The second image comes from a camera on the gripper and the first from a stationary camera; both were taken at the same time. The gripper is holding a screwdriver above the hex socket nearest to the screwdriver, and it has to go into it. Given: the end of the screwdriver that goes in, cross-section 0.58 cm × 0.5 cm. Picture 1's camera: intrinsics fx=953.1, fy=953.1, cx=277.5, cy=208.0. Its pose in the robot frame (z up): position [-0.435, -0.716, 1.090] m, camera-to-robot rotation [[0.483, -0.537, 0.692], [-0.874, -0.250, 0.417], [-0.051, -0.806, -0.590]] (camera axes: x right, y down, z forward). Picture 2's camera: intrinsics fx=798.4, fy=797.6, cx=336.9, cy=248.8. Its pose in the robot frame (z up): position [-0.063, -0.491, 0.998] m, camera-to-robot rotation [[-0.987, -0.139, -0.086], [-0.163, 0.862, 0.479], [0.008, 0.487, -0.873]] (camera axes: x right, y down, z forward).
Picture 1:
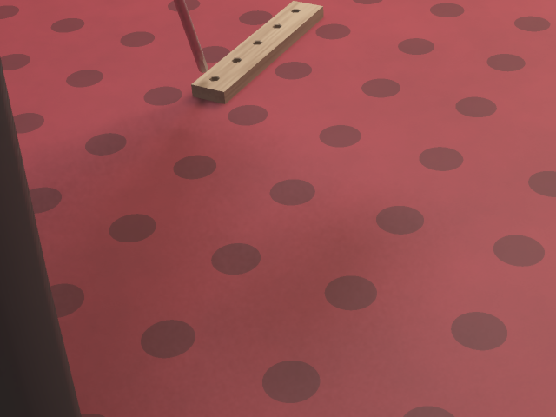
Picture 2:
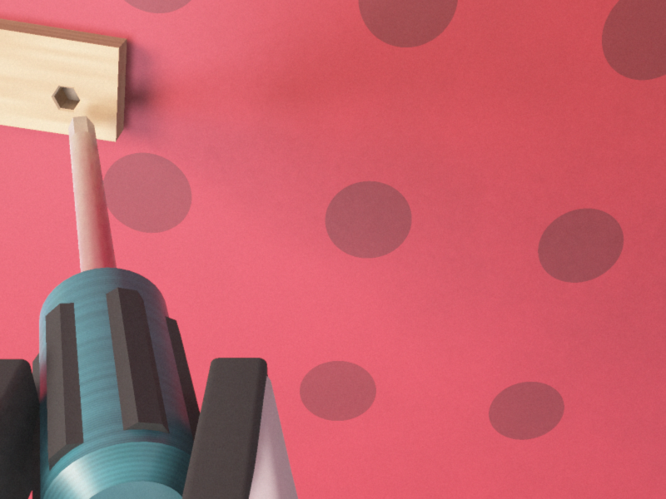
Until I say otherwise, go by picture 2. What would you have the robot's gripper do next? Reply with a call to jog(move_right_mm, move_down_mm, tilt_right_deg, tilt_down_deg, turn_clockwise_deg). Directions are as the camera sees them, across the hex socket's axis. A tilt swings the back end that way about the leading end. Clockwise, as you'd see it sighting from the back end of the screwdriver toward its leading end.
jog(-5.0, -3.9, -17, -3, 10)
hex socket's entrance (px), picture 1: [214, 78]
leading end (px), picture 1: [203, 70]
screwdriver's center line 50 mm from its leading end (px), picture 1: [180, 5]
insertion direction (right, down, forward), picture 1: [0.05, 0.81, 0.59]
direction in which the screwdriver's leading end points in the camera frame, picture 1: [0.20, 0.61, 0.77]
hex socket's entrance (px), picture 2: [66, 99]
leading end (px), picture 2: [81, 126]
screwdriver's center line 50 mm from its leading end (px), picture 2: [94, 231]
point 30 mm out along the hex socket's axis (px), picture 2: [24, 146]
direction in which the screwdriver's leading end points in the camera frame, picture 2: [-0.31, -0.51, 0.81]
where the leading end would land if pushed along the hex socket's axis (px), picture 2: [90, 114]
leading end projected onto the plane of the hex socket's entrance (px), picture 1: [205, 81]
